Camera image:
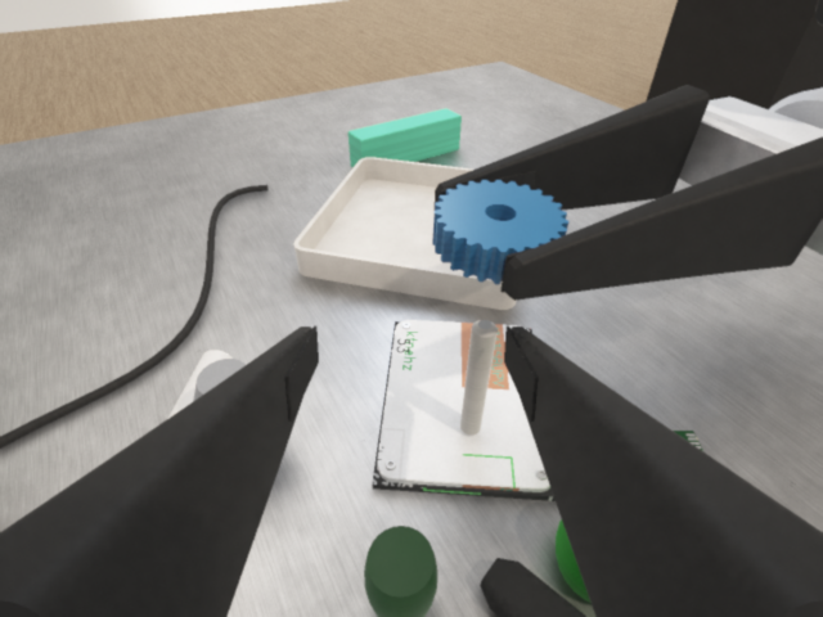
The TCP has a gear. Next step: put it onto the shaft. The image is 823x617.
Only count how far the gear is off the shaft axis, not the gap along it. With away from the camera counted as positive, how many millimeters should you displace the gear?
-7 mm
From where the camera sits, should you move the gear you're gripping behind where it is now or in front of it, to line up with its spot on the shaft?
In front
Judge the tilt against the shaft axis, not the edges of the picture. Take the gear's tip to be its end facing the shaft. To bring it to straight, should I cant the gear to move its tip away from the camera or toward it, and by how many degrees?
Tip toward the camera, 2°
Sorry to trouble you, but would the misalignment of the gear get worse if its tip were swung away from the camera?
Yes
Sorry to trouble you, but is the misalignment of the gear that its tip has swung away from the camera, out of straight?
Yes
